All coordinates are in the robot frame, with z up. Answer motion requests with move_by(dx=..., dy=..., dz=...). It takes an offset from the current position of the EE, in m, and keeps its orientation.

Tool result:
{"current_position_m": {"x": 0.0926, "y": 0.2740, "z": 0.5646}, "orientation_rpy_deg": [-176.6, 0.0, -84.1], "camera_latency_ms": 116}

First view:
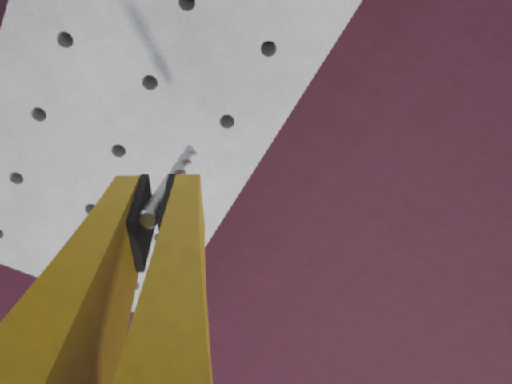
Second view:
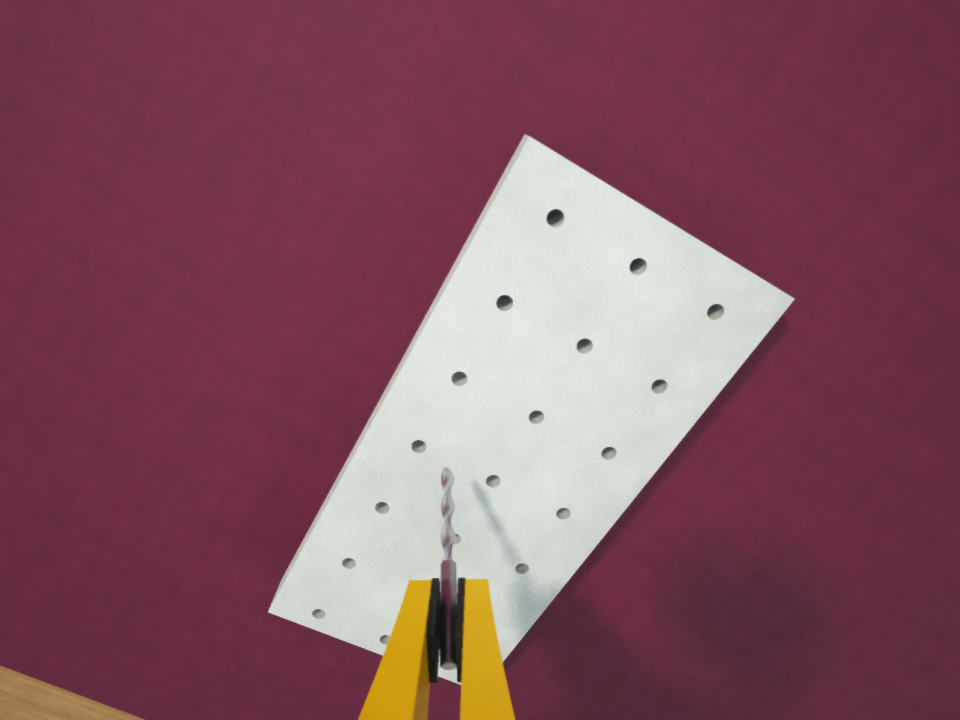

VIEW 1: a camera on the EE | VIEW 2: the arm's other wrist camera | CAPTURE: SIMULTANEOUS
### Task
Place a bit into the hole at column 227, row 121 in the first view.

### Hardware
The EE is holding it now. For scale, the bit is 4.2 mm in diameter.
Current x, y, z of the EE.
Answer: {"x": 0.0926, "y": 0.2740, "z": 0.5646}
